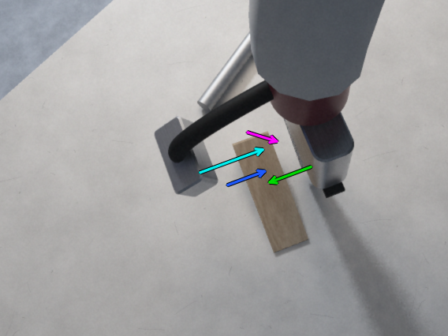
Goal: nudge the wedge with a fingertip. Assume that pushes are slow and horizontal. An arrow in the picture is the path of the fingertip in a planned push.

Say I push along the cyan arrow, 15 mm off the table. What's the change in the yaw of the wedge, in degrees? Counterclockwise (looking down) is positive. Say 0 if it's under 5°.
-32
